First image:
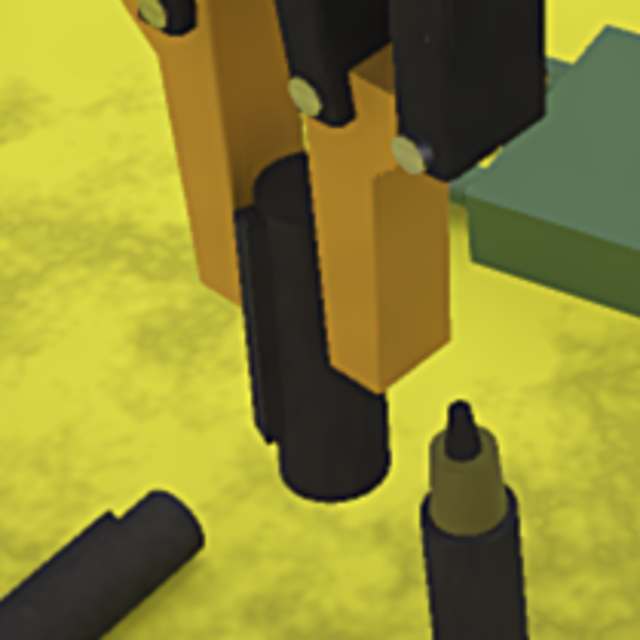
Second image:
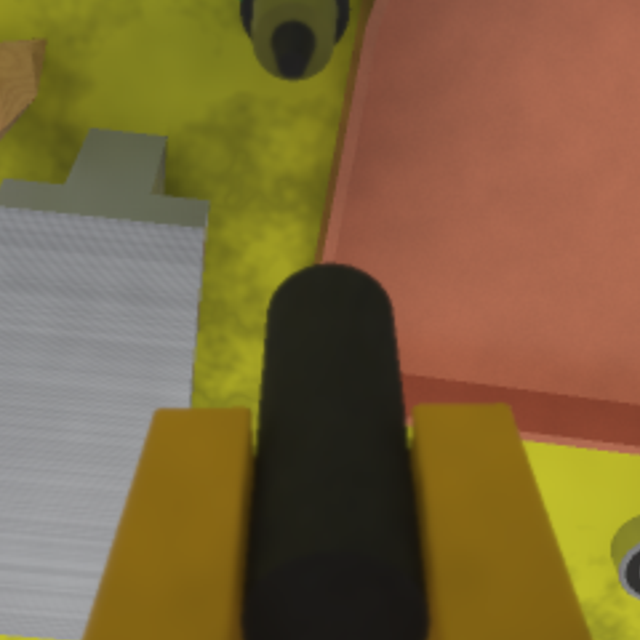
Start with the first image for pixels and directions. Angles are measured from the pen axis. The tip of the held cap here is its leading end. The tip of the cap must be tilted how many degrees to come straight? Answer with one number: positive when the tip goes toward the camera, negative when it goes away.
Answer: -2.1°
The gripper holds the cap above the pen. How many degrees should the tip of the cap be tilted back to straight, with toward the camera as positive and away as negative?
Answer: -2.1°
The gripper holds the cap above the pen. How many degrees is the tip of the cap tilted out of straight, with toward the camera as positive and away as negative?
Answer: +2.1°
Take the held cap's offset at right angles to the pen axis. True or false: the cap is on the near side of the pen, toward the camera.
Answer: True
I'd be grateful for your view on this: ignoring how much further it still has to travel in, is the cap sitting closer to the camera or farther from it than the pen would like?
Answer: closer
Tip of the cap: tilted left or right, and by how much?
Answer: Left by 2.1°
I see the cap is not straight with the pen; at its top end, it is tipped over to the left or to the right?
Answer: It is tipped to the right.
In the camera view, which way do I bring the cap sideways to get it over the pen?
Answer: To the right
